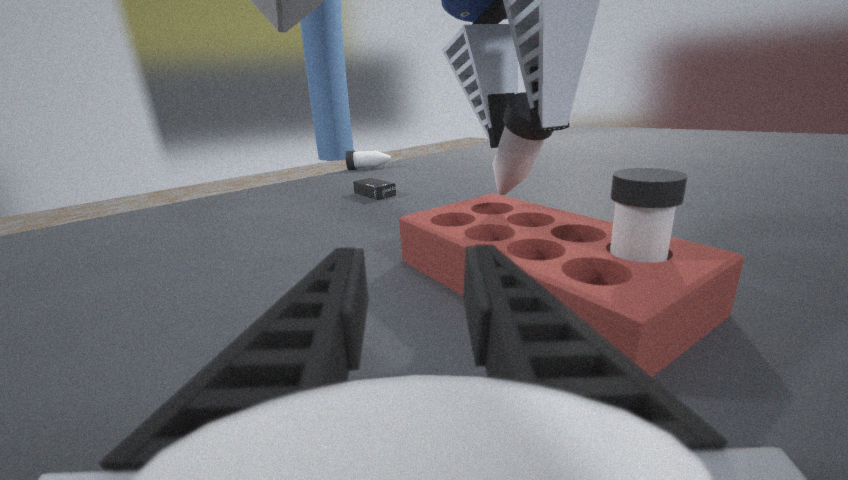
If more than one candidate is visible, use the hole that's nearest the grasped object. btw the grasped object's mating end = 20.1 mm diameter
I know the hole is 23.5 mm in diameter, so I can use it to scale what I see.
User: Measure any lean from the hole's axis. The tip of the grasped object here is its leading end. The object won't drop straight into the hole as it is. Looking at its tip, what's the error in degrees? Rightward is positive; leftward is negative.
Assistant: -15°
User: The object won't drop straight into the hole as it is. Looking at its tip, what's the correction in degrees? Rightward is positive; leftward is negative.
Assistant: +15°
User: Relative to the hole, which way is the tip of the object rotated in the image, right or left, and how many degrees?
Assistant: Left, 15 degrees
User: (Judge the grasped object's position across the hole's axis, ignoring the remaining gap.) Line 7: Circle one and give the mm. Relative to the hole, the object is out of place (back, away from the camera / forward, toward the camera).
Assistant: Back, away from the camera, 4.8 mm
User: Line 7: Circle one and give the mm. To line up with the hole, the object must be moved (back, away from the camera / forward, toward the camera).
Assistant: Forward, toward the camera, 4.8 mm
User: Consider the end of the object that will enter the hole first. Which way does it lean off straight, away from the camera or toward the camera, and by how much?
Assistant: Away from the camera, 29°
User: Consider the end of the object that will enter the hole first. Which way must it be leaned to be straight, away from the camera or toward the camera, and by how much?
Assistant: Toward the camera, 29°
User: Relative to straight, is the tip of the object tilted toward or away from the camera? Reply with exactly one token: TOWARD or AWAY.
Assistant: AWAY
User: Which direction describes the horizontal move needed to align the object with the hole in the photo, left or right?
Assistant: Left
